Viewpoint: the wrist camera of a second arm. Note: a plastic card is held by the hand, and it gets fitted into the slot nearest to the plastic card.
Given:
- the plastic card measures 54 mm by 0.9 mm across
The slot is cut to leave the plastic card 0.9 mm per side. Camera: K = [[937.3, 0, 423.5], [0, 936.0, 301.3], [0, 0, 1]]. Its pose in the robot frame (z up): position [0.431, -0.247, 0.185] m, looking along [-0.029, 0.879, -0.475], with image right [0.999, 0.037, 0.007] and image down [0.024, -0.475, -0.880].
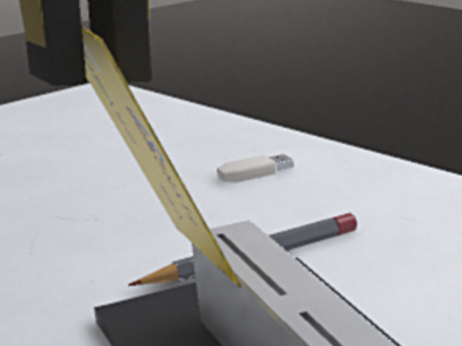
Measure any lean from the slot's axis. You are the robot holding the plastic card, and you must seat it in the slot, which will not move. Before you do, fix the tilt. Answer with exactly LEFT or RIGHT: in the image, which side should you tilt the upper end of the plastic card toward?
RIGHT

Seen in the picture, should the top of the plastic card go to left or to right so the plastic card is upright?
right

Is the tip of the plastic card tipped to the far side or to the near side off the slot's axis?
far side

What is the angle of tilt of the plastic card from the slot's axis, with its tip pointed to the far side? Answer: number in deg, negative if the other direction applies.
+8

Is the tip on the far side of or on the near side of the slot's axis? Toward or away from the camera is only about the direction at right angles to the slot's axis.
near side

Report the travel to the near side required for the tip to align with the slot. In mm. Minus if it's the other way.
-5

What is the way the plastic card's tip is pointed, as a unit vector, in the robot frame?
[0.29, 0.21, -0.93]

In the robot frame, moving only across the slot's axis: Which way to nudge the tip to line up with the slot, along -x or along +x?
+x

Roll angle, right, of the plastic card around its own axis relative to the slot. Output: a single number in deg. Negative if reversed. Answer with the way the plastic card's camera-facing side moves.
+2

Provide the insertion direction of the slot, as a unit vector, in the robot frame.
[0.00, 0.00, -1.00]
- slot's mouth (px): (249, 262)
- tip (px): (207, 255)
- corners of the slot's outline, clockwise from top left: (216, 234), (222, 233), (287, 294), (280, 296)
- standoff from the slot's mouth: 6 mm
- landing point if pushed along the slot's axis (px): (209, 272)
